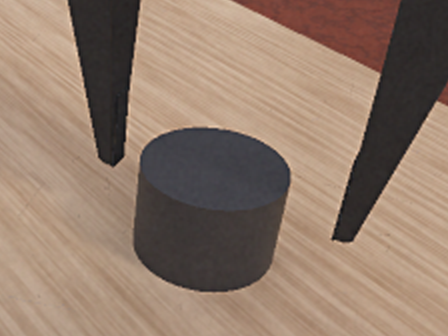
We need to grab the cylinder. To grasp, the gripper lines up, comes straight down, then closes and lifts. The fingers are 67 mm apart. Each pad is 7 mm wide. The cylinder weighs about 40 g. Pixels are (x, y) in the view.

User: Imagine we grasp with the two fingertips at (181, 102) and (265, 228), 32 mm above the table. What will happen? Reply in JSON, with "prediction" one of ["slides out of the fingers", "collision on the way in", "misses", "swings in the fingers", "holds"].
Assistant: {"prediction": "misses"}
